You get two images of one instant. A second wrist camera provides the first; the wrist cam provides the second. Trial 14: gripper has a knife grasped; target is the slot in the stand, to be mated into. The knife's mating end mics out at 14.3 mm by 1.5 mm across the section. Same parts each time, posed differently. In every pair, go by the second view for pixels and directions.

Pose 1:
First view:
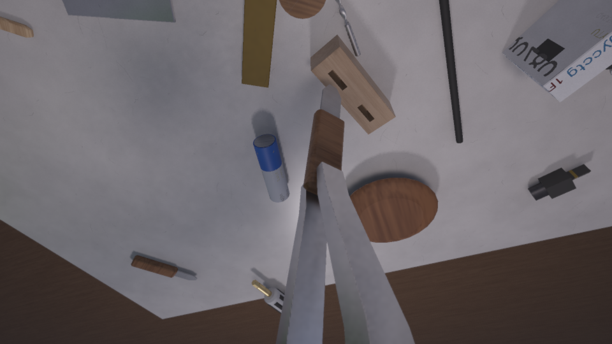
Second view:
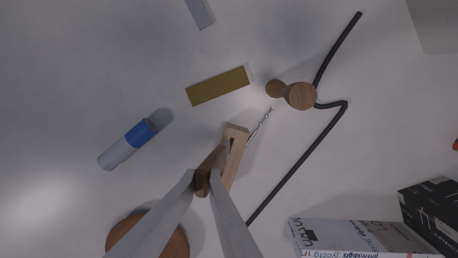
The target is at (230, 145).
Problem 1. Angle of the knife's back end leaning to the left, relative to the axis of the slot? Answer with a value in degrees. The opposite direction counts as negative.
14

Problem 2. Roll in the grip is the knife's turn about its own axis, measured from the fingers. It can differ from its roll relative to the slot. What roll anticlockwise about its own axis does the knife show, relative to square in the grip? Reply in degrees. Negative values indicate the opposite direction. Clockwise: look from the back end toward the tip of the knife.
0

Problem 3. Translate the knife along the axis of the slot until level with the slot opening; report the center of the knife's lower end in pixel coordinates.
(229, 140)

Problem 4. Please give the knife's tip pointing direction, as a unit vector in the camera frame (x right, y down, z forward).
[0.22, -0.23, 0.95]

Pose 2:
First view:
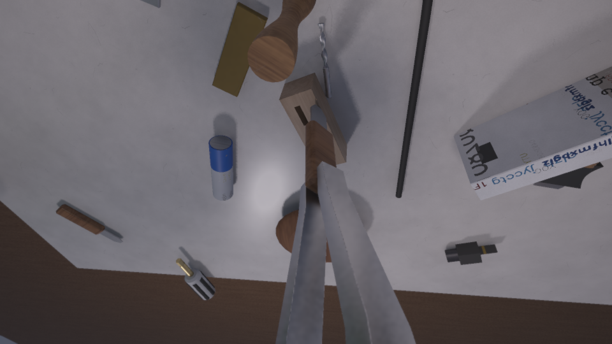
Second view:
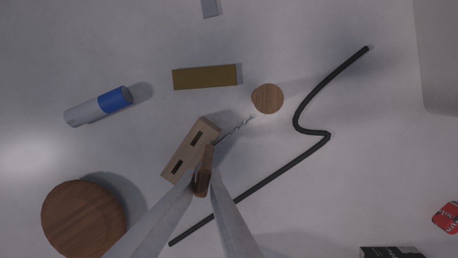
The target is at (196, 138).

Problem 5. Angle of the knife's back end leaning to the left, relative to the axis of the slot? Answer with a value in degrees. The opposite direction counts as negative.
-6

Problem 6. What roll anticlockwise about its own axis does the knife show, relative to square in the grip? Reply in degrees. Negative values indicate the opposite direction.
-11

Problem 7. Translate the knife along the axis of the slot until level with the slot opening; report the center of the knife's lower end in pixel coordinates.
(210, 144)

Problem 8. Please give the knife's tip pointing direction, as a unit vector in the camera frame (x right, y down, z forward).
[-0.02, -0.23, 0.97]

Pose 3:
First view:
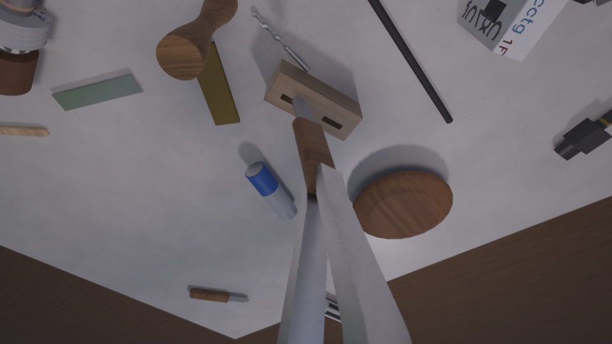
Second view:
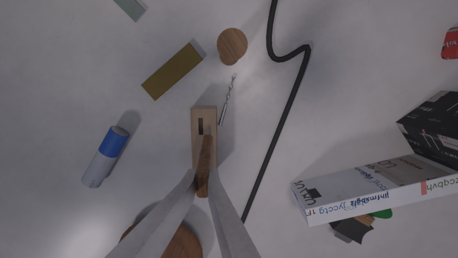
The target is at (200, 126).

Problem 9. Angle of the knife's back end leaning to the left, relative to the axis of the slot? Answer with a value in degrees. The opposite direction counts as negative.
0

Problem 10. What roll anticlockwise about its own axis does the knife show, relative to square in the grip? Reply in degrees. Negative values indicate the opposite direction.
0

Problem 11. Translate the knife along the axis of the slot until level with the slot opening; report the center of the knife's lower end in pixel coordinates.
(210, 127)

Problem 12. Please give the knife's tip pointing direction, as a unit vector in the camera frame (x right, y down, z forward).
[-0.01, -0.42, 0.91]

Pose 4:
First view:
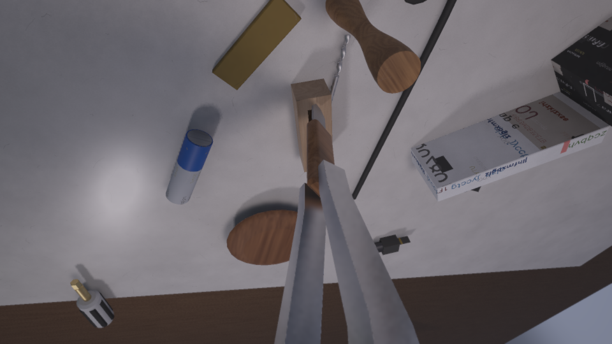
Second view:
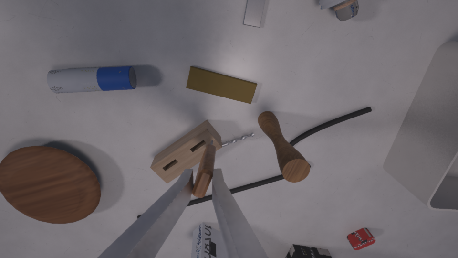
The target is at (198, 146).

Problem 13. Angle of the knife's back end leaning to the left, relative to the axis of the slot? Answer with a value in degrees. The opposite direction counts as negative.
4

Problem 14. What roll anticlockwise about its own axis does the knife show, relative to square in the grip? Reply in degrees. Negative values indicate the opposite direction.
-22

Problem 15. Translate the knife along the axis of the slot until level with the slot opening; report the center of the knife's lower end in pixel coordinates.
(210, 143)

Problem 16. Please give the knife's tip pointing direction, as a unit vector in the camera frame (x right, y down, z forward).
[-0.02, -0.23, 0.97]

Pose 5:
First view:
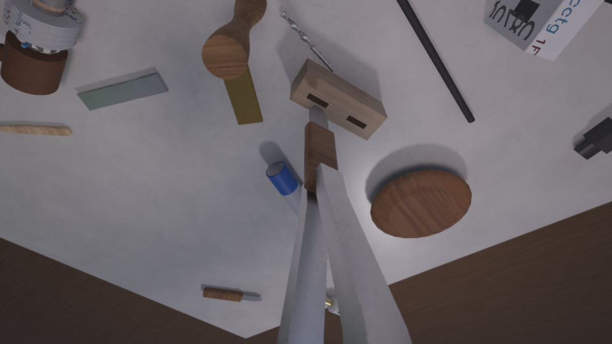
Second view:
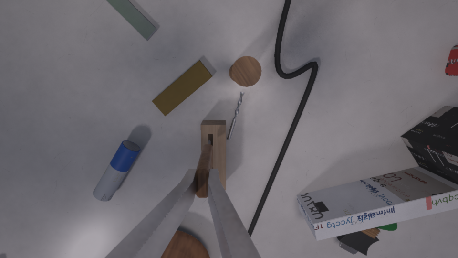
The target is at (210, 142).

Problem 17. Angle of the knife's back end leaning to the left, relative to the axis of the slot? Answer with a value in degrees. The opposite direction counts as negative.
0

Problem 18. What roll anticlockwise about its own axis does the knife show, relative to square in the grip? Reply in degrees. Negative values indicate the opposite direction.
0

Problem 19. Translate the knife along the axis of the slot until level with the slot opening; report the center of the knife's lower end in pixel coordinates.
(210, 142)

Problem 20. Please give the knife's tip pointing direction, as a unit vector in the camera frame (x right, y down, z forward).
[-0.02, -0.23, 0.97]
